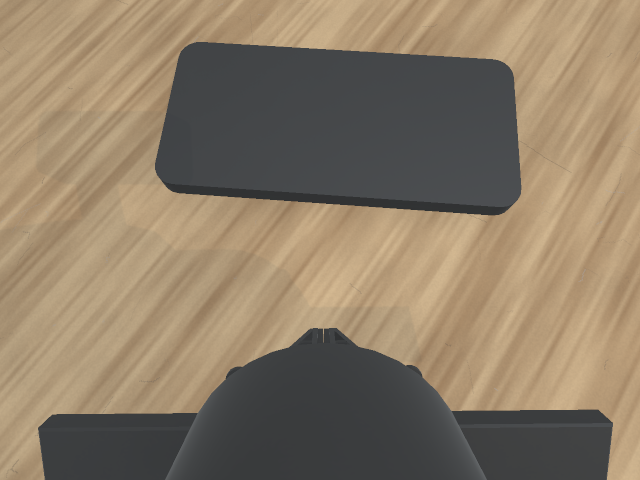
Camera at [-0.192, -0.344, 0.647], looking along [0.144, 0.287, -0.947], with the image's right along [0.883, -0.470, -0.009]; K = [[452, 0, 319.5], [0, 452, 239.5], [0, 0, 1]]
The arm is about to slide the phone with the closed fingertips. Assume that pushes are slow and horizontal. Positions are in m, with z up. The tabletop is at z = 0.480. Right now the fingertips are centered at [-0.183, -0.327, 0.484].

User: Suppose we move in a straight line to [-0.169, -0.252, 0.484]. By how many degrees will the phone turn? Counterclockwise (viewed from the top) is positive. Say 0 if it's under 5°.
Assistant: -15

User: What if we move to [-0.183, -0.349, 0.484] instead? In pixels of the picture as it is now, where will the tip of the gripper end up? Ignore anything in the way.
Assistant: [354, 393]
